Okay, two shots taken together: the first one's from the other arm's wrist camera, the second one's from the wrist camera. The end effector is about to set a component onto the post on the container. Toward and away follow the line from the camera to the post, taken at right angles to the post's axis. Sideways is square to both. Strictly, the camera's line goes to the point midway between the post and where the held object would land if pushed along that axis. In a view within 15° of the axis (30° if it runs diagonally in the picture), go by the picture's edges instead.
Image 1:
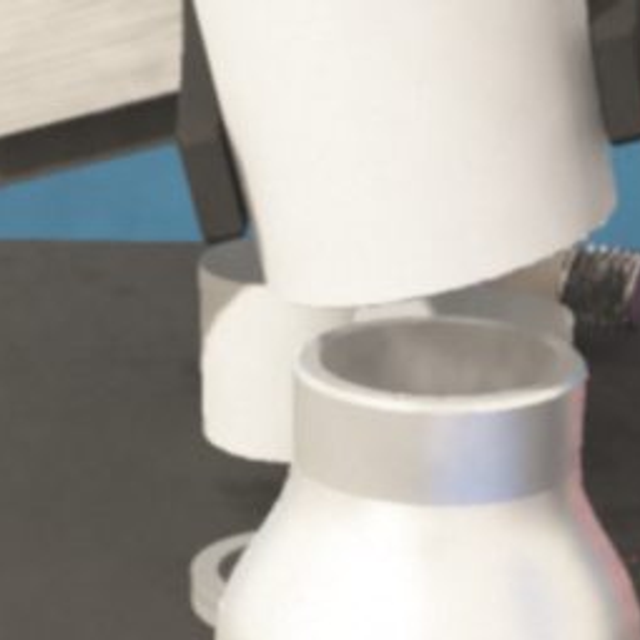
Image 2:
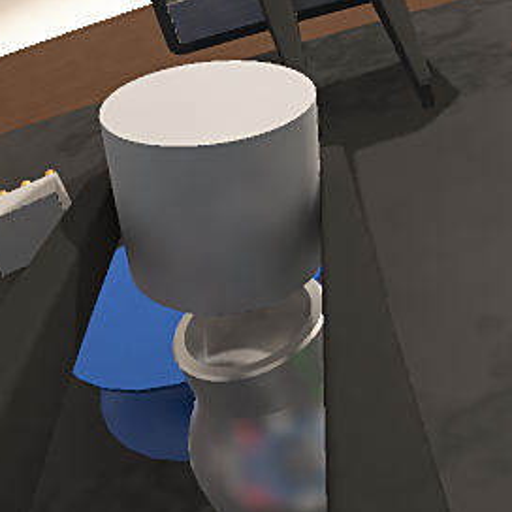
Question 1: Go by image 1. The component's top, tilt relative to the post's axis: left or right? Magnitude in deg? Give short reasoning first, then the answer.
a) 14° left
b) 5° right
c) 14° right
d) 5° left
Lower end at [440, 242]
10 mm back along its center line: [416, 129]
If it were straight, that would be at [444, 125]
The difference has a component of 27.5 px left
At about 11.41 px/mm, that's 27.5 / 11.41 = 2.4 mm
Its top leans asin(2.4 / 10) = 14° that way, so its lower end points right
Final answer: a
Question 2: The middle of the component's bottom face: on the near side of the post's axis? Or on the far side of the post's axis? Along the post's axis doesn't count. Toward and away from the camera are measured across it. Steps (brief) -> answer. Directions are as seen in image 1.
Image 1: lower end at [440, 242], post at [439, 357]
Image 2: lower end at [226, 254], post at [246, 319]
Let g be the gap along the axis, d the offset away from image 1's camera, and s the offset to the right in image 1
s ≈ -0.3 mm
In image 1 it looks 9.9 mm out along the axis: 0.95 g + 0.3 d = 9.9
In image 2 it looks 11.0 mm out along the axis: 0.81 g - 0.55 d + 0.2 s = 11.0
Solving: g = 11.4 mm, d = -3.3 mm
Final answer: near side
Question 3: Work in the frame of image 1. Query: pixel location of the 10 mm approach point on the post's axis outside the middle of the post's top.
[442, 249]
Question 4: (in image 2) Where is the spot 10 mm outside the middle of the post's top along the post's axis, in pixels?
[225, 273]
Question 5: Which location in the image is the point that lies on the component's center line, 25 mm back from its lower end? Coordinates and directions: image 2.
[208, 115]
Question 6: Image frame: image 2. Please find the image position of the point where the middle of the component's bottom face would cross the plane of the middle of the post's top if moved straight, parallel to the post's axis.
[249, 307]
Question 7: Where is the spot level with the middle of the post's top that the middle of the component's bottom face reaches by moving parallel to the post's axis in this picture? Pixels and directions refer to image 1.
[435, 368]
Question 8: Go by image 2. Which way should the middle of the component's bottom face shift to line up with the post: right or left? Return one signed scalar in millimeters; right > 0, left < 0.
-1.4
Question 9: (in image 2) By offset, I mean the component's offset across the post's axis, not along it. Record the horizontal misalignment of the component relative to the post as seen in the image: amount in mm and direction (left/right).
1.4 mm right
